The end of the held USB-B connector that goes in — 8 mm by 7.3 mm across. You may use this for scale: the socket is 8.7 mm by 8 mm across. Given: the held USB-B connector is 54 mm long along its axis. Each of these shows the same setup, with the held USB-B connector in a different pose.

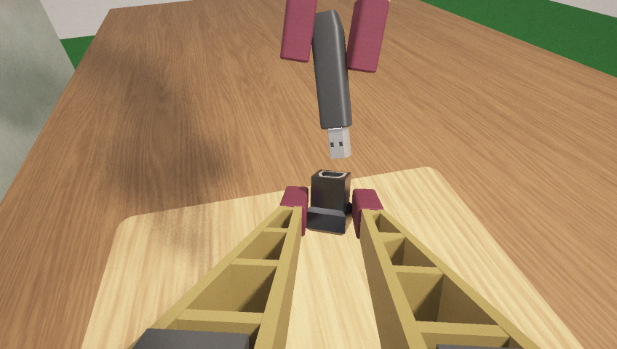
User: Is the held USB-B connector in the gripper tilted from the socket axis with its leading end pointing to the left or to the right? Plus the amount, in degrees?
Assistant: 9° right
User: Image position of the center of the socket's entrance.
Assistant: x=331, y=174
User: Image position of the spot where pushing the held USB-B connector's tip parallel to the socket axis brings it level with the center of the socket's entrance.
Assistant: x=338, y=176

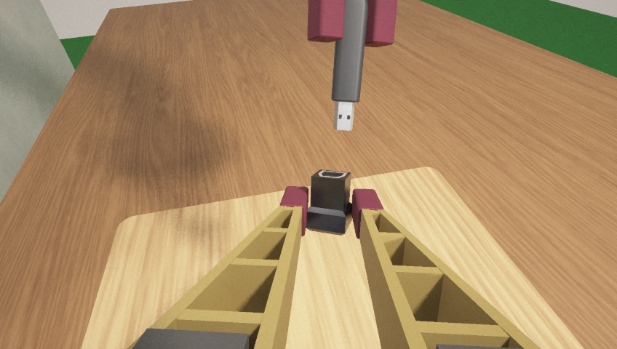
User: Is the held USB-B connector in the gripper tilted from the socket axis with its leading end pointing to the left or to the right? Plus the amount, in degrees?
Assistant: 2° left
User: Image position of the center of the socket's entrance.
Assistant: x=331, y=174
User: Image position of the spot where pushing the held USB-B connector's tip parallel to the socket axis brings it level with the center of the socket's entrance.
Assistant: x=340, y=170

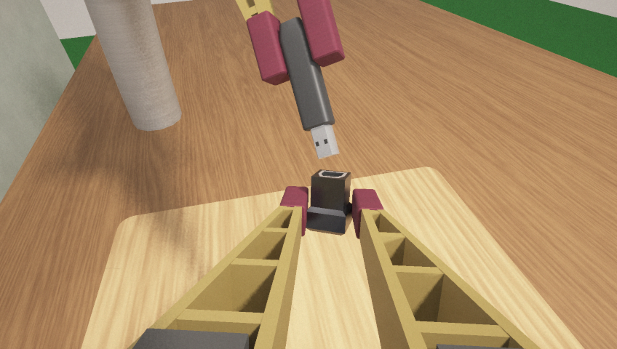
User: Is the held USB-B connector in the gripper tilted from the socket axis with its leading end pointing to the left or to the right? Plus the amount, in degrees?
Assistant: 18° right
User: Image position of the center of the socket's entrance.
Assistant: x=331, y=174
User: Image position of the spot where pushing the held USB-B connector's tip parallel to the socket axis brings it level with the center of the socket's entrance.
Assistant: x=327, y=178

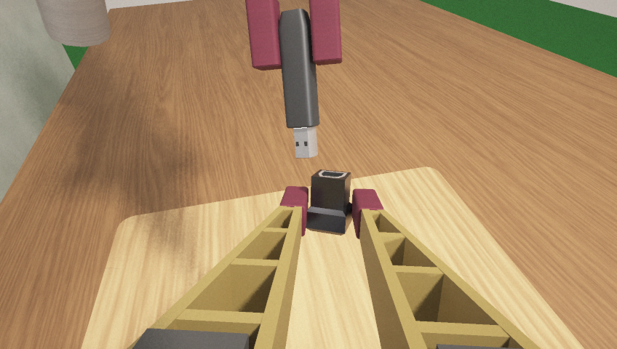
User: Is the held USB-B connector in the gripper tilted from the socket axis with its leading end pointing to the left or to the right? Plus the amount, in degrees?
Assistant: 6° right
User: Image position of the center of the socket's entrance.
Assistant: x=331, y=174
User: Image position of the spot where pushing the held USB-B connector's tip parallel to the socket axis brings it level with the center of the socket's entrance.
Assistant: x=305, y=175

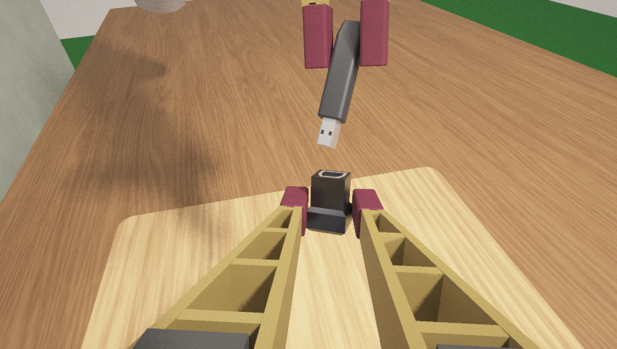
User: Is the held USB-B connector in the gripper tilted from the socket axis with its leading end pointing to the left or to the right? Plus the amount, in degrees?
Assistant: 11° left
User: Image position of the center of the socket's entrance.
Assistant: x=331, y=174
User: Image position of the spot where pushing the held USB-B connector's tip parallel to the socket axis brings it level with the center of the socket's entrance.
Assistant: x=324, y=169

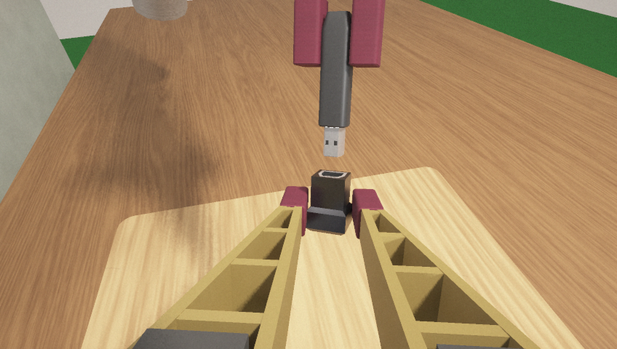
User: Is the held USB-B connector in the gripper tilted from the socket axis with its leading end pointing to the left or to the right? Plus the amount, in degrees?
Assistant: 0°
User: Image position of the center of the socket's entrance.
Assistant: x=331, y=174
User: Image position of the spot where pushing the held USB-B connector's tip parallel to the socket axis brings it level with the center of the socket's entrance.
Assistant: x=331, y=174
